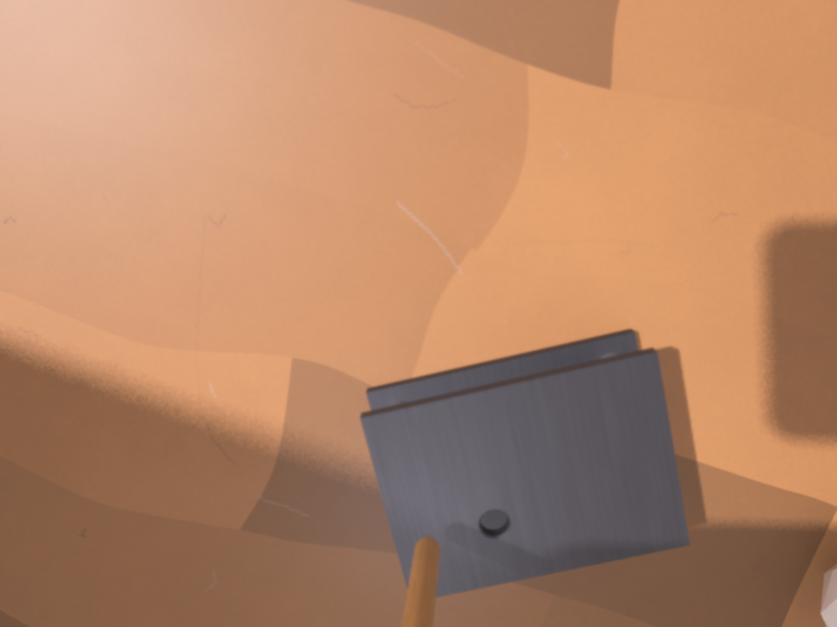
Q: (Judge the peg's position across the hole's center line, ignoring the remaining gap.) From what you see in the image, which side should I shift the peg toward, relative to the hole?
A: The right

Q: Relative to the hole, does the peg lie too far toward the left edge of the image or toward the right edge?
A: It lies too far toward the left edge.

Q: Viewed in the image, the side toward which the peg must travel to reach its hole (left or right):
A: Right

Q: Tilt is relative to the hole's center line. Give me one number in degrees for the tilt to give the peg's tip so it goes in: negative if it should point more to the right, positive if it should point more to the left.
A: +4°

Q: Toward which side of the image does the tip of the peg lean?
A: Right

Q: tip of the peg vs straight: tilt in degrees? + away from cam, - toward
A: +3°

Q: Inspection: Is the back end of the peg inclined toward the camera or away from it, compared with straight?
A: The back end is inclined 3° toward the camera.

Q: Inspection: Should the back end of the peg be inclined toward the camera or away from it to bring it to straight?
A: The back end should be inclined 3° away from the camera.

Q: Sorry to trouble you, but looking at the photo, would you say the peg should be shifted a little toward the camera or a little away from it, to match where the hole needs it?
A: away

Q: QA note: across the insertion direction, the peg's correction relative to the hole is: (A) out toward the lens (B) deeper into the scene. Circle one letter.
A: B

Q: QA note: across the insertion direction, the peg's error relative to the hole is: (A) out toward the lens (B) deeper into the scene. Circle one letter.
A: A
